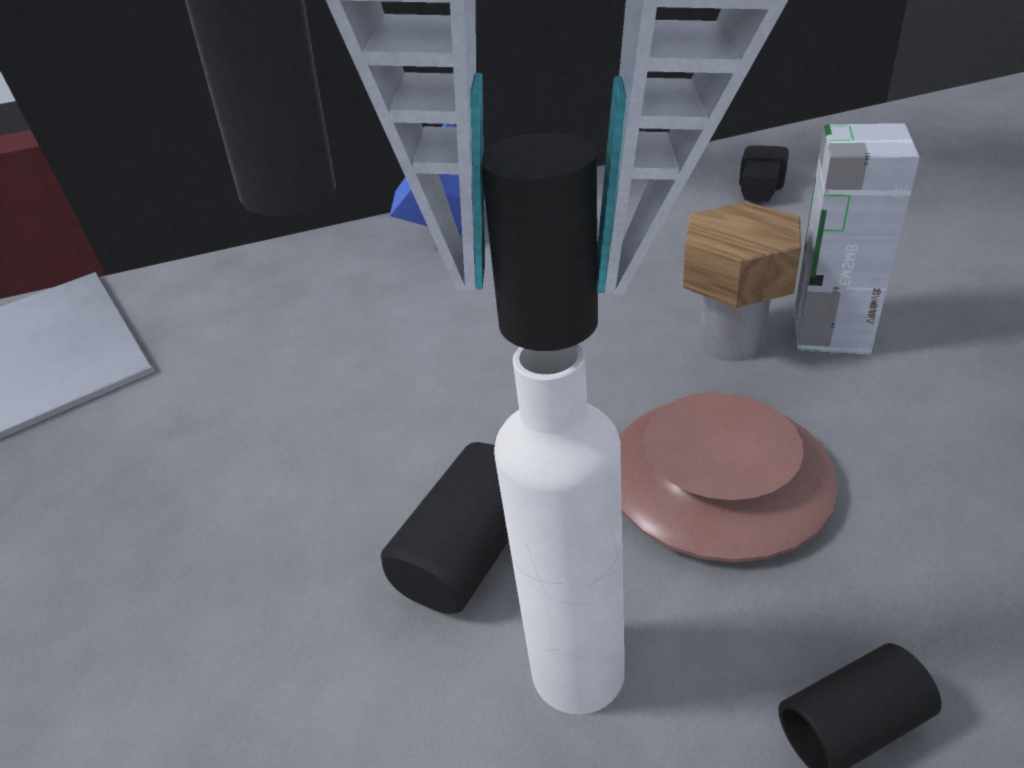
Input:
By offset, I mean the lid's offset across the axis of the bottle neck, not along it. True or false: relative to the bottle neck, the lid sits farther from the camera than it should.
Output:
True

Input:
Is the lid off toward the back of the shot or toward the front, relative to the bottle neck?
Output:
Toward the back

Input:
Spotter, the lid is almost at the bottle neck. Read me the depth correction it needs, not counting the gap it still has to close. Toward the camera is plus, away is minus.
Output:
+4 mm
